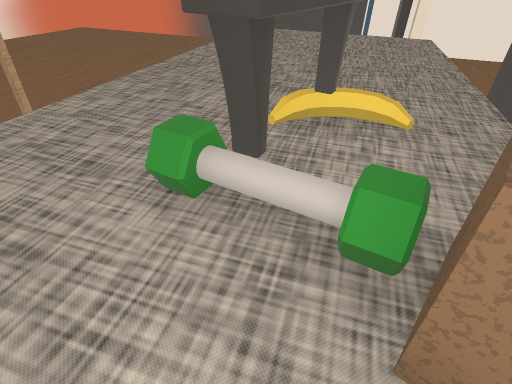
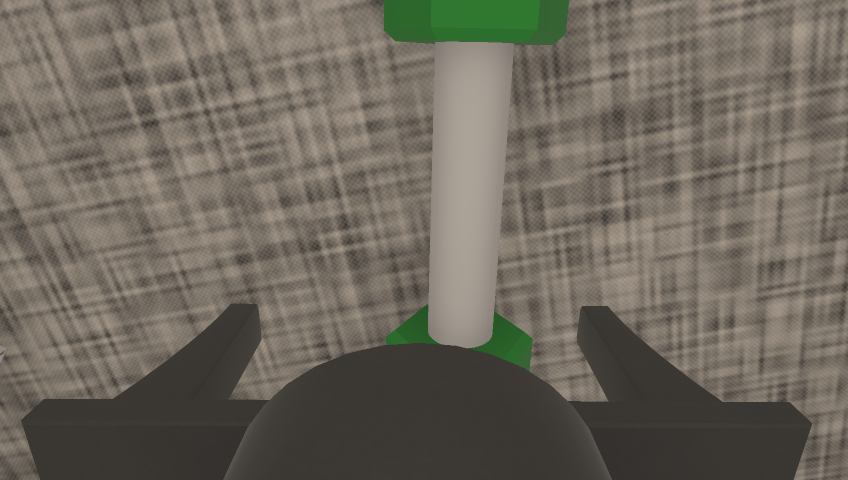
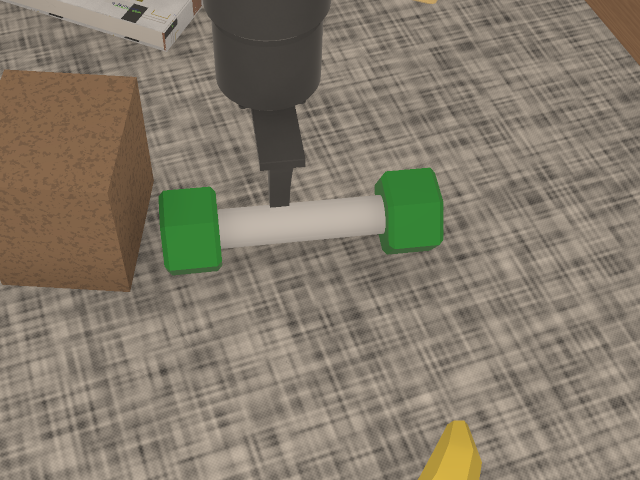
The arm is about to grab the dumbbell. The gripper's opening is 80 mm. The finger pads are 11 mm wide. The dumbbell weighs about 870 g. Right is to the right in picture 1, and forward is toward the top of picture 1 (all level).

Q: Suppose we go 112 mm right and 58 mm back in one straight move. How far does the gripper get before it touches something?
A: About 68 mm
